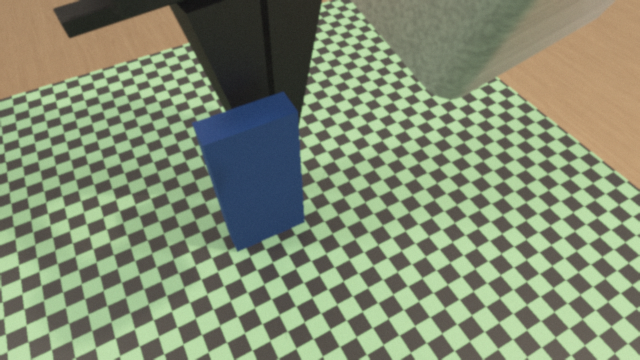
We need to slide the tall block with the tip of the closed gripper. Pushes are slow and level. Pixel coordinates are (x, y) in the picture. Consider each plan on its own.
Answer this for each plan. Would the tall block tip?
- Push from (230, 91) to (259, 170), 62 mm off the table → Yes.
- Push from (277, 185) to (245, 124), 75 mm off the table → Yes.
